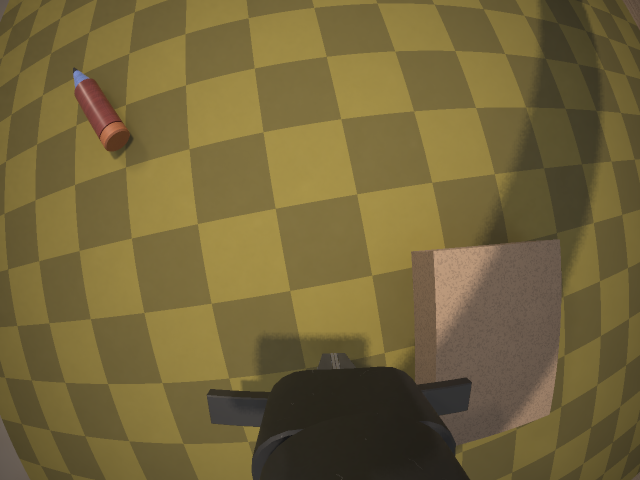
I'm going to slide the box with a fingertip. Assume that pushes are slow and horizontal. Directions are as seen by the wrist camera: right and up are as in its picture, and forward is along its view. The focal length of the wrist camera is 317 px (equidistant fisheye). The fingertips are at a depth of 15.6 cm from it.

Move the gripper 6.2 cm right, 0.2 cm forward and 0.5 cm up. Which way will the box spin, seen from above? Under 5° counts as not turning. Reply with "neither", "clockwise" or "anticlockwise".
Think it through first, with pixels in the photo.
The push goes from (333, 356) to (445, 341).
In the photo, it goes mostly right.
The center of mass is at (489, 340). Projected to the push's height, it's at (479, 335).
The push's line passes through the center of mass.
Pushing right, through the center of mass, slides it with almost no turn.
Answer: neither

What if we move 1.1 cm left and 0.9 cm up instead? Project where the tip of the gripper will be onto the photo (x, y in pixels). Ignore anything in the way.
(312, 340)

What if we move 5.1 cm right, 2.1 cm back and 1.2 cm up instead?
(443, 343)
